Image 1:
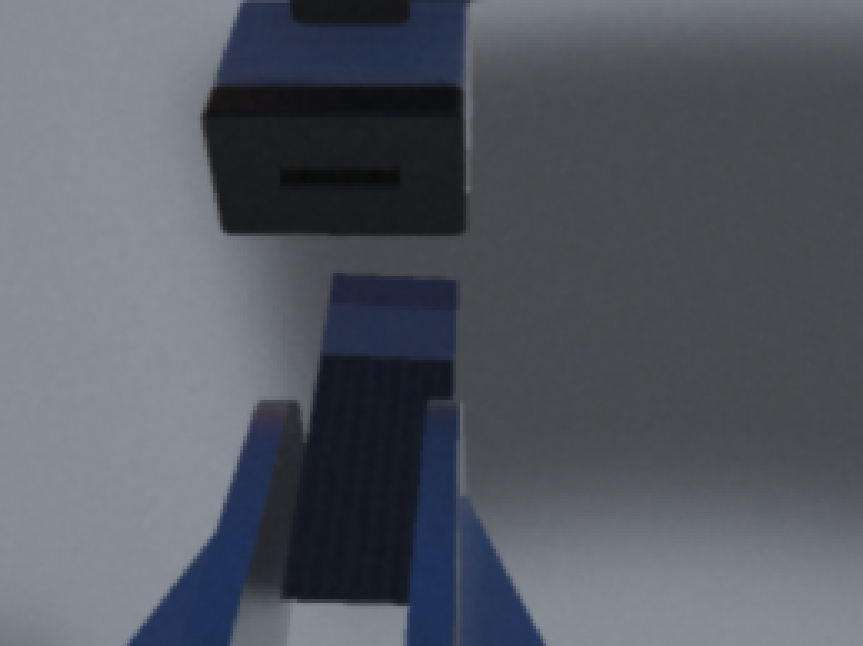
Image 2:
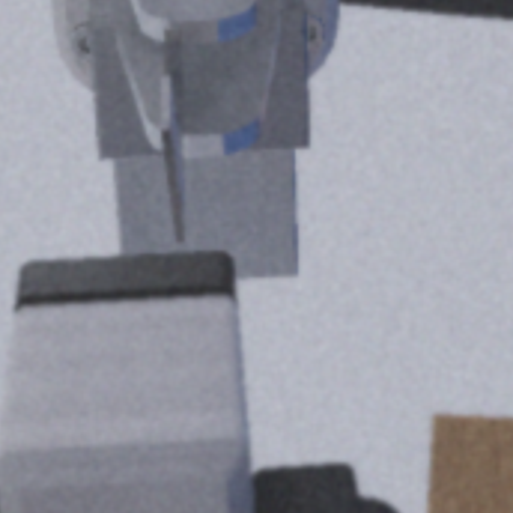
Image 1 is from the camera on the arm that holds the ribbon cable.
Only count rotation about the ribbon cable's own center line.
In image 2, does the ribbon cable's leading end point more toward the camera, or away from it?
Toward
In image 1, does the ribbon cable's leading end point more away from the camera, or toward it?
Away
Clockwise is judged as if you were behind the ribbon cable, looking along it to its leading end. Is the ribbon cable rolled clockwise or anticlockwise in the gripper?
Clockwise
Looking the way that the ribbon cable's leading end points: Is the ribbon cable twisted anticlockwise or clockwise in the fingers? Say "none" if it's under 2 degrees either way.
Clockwise
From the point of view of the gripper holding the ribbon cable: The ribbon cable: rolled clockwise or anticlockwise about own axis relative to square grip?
Clockwise
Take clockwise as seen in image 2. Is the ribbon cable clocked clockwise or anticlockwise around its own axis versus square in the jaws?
Anticlockwise
